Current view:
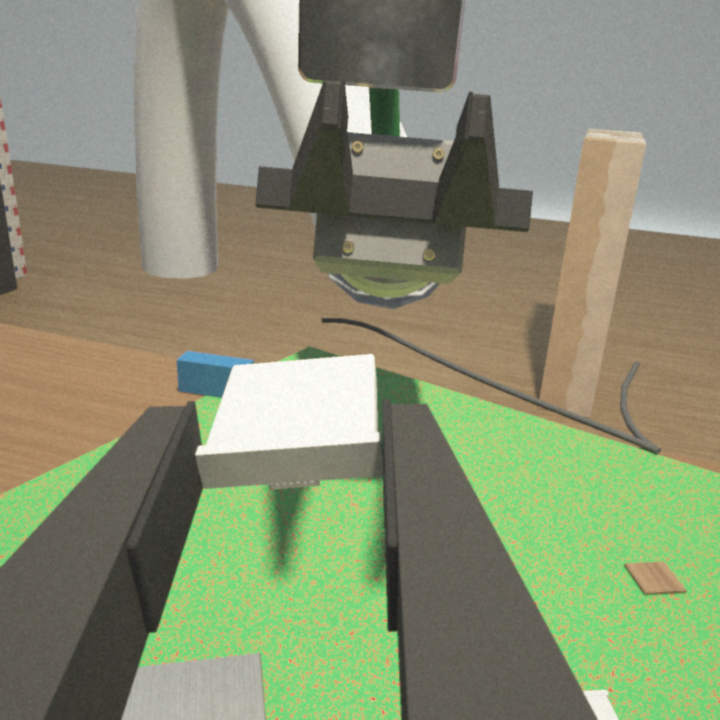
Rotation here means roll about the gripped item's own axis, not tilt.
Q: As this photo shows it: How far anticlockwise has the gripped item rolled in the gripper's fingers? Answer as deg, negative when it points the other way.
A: +5
